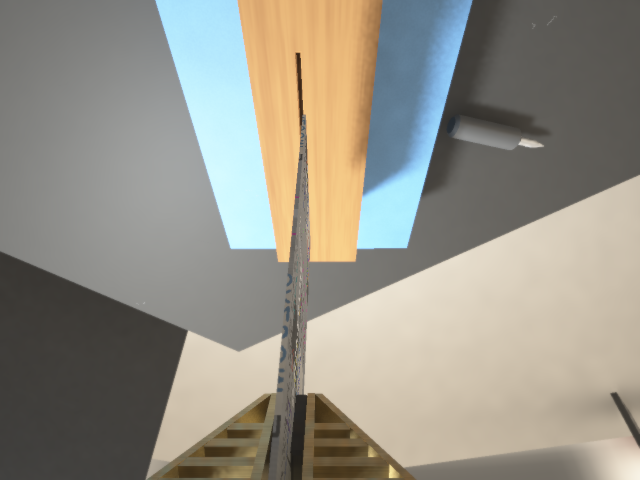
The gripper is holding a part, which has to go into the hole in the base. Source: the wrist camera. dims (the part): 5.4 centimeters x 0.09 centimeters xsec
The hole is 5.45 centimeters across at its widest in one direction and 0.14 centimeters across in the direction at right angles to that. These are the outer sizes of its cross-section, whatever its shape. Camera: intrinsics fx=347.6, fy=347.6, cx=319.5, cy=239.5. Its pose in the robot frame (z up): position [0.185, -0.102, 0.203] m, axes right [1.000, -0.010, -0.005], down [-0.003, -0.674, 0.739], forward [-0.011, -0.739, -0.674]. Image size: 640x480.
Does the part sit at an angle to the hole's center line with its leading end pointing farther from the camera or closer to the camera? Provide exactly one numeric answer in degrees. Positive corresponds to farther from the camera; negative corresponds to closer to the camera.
-1

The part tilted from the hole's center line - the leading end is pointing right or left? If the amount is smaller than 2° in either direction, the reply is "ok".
ok

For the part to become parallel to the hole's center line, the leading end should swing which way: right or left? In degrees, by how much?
0°

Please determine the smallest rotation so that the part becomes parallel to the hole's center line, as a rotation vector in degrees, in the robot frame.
[0, 1, 0]

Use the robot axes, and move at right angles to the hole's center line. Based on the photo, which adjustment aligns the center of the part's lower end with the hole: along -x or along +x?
-x

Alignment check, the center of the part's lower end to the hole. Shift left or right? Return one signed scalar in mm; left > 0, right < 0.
+2.9

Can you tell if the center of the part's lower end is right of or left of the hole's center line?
Right

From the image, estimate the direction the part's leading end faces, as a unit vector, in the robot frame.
[0.01, 0.01, -1.00]

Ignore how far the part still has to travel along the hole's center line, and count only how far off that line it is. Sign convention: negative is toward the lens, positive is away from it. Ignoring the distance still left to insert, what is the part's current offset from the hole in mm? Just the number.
6.9

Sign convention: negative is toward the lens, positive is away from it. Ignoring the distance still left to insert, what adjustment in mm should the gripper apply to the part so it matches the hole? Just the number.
-6.9

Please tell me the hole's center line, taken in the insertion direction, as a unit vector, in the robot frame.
[0.00, 0.00, -1.00]
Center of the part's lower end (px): [307, 189]
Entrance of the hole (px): [302, 132]
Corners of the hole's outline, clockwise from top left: [296, 56], [300, 56], [306, 188], [303, 188]
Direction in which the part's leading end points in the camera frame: [0.01, -0.74, 0.67]
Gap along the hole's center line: 24.1 mm
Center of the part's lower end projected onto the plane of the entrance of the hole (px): [309, 149]
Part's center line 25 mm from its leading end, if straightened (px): [304, 245]
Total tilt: 1°
